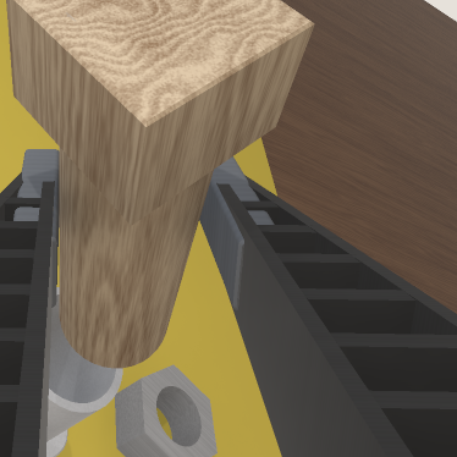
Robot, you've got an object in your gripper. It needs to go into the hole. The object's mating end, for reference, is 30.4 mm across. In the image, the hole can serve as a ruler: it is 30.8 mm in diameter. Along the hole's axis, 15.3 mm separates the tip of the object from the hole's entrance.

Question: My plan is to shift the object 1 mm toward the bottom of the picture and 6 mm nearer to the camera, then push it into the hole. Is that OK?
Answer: Not yet. Swing the object's rear end 17 deg toward the bottom of the picture and 28 deg further from the camera, pivoting on its tip. Then make that move, and slide it straight in.

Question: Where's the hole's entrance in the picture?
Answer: [72, 346]

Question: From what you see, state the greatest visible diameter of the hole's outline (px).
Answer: 114 px

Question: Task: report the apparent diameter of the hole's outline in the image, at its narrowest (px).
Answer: 83 px

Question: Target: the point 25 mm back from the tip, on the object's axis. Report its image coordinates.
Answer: [119, 270]

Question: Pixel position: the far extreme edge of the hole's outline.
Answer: [103, 322]

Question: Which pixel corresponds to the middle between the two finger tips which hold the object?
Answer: [127, 178]

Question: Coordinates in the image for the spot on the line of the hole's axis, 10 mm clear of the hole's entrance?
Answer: [91, 331]

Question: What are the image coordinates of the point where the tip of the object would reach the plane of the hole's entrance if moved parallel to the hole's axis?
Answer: [83, 334]

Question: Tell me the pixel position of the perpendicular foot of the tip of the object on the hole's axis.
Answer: [102, 323]
